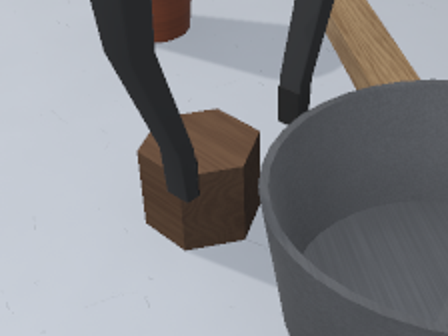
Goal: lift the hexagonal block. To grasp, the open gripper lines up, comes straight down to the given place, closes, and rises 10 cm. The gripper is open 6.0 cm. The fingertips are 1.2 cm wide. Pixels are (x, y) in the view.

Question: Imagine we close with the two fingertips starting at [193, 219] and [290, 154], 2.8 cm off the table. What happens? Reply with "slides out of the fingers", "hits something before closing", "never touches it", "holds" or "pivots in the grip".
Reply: slides out of the fingers
